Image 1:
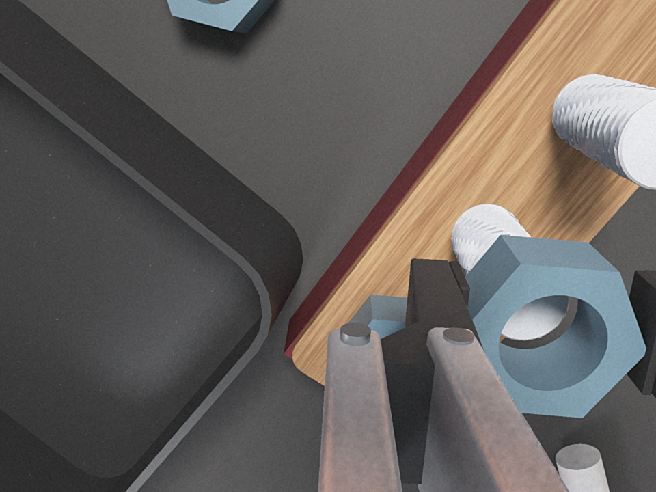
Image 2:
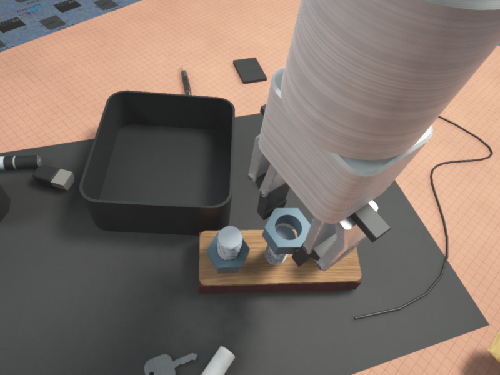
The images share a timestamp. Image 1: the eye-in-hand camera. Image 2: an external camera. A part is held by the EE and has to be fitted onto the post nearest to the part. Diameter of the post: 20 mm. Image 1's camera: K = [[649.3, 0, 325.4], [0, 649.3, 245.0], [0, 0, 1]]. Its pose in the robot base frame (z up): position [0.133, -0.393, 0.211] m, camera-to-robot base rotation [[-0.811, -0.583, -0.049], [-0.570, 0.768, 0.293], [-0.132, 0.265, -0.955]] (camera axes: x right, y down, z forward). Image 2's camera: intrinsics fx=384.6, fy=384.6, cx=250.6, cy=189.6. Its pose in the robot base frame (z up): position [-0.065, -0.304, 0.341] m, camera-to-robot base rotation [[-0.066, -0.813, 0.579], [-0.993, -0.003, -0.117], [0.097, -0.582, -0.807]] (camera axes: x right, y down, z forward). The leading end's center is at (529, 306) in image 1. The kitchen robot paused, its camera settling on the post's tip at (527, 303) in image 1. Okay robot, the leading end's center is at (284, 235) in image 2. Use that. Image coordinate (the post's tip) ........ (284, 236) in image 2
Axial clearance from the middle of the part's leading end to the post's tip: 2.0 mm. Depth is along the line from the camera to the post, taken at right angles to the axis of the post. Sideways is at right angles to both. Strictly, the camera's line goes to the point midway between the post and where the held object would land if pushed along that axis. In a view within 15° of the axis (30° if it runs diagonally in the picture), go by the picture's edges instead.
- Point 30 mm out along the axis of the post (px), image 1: (571, 374)
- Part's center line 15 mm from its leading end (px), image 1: (549, 339)
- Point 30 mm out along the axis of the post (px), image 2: (291, 221)
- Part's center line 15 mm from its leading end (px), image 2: (288, 228)
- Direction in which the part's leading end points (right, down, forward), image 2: [-0.11, 0.47, 0.88]
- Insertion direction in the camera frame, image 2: [-0.10, 0.47, 0.88]
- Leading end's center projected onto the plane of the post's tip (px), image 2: (284, 236)
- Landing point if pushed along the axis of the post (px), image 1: (526, 302)

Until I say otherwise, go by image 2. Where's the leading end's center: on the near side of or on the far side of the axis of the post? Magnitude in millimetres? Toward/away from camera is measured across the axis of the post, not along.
0.0 mm

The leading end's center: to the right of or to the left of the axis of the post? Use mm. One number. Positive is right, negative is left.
0.0
